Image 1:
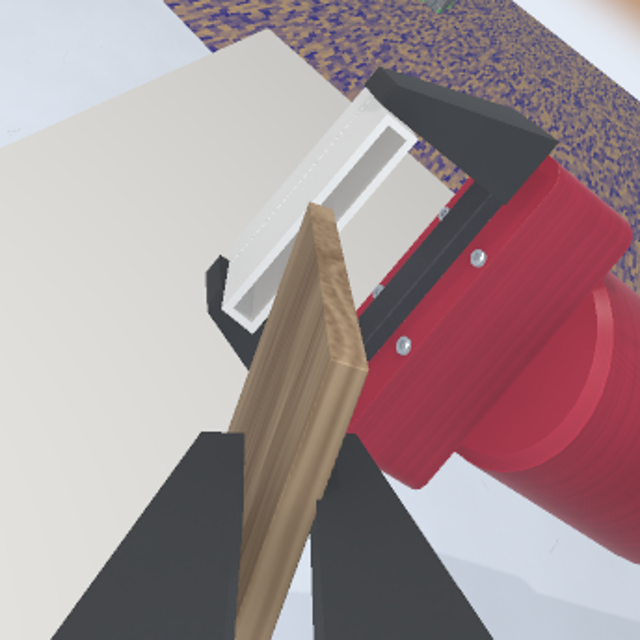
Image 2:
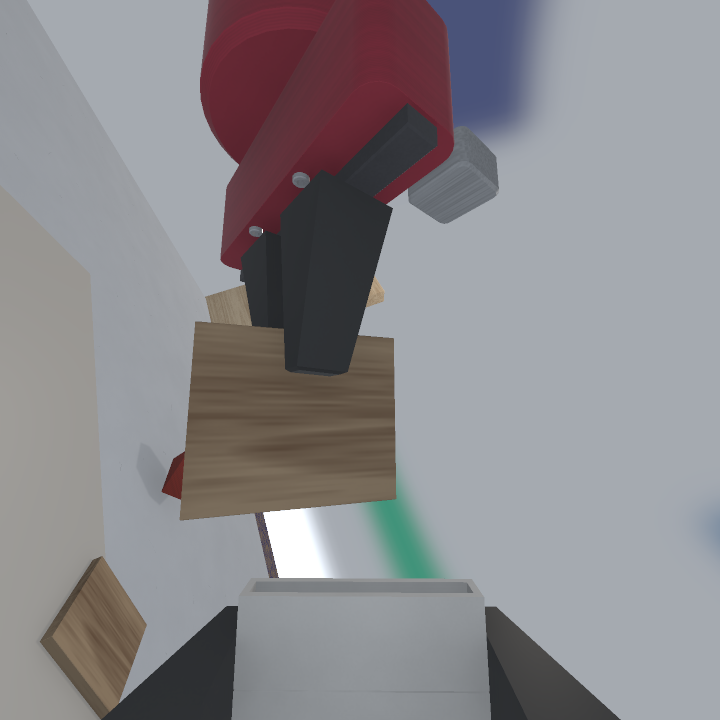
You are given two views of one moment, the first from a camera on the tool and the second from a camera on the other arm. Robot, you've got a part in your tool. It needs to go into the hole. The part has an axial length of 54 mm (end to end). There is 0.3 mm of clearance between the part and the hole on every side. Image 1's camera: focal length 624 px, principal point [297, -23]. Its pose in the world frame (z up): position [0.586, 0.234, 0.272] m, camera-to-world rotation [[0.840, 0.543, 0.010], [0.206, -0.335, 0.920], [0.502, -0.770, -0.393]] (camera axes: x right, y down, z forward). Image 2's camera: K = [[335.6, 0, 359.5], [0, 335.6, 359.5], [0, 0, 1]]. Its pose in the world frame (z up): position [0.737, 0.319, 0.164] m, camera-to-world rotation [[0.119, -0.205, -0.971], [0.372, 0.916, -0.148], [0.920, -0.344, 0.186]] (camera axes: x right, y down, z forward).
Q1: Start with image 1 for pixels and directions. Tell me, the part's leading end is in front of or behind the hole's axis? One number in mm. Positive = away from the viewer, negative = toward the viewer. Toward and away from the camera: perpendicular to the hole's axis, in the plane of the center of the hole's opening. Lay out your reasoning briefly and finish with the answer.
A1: Image 1: leading end at [275, 333], hole at [319, 224]
Image 2: leading end at [298, 506], hole at [361, 586]
Let g be the gap along the axis, d the offset away from image 1's camera, and s the offset to the right in image 1
s ≈ -12.4 mm
In image 1 it looks 21.6 mm out along the axis: 0.41 g + 0.91 d + 0.08 s = 21.6
In image 2 it looks 20.2 mm out along the axis: 0.91 g - 0.28 d - 0.3 s = 20.2
Solving: g = 22.6 mm, d = 14.6 mm
So: 14.6
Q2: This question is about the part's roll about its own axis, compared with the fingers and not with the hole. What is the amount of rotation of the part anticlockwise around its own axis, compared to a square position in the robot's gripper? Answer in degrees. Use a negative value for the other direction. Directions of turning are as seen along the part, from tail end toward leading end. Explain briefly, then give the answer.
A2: Across its leading end, its midline runs from [263, 329] to [287, 336]
Square in the fingers, that would run from [262, 333] to [288, 333]
So it's rolled about 18° clockwise
So: -18
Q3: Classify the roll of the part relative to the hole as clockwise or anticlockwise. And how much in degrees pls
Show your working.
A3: Across its leading end, its midline runs from [263, 329] to [287, 336]
Matched to the hole, that would run from [265, 325] to [285, 340]
So it's rolled about 21° anticlockwise
So: Anticlockwise, 21 degrees
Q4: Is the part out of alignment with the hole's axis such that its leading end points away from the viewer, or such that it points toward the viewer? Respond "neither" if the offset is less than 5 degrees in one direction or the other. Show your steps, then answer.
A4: Leading end at [275, 333]
50 mm back along its center line: [276, 539]
If it were straight, that would be at [272, 536]
The difference has a component of 3.9 px away from the viewer
At about 6.38 px/mm, that's 3.9 / 6.38 = 0.6 mm
Its tail end leans asin(0.6 / 50) = 1° that way, so its leading end points toward the viewer
So: neither
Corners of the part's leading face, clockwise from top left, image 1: [309, 201], [333, 209], [242, 462], [218, 455]
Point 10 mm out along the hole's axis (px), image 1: [322, 241]
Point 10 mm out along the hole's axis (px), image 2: [361, 550]
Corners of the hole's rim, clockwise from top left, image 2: [256, 581], [466, 582], [473, 593], [249, 592]
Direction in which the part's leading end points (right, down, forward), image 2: [0.00, 0.99, -0.16]
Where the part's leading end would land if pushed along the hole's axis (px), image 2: [295, 588]
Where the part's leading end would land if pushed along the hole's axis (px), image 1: [276, 281]
